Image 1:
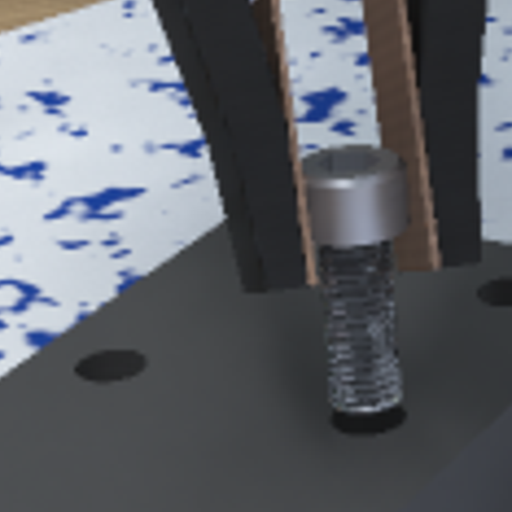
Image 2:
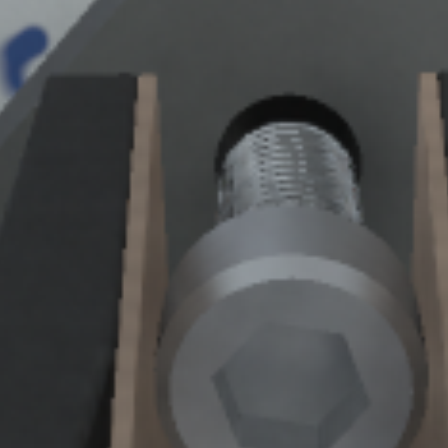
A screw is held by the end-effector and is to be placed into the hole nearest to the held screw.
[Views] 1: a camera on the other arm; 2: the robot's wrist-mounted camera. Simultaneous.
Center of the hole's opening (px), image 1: (368, 417)
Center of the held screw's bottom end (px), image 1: (365, 399)
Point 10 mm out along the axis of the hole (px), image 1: (361, 335)
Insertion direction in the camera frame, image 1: [0.07, 0.92, 0.39]
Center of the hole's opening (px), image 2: (288, 165)
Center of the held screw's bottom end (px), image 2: (288, 185)
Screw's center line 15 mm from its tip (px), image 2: (290, 283)
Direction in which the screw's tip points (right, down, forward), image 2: [0.01, -0.27, 0.96]
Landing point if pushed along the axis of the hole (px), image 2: (288, 175)
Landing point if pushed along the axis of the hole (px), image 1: (367, 414)
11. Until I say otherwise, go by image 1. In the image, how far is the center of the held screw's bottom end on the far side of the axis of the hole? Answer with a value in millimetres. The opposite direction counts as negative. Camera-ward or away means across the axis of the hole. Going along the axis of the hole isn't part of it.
0.6
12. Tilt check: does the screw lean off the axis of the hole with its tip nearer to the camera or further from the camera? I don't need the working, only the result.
Nearer
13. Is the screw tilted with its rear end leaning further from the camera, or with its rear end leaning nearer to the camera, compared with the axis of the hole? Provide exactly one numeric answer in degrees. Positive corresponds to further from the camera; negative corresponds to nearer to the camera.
3
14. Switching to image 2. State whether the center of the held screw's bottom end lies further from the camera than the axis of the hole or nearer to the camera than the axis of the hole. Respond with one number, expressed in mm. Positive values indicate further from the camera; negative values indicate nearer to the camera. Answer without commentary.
0.6
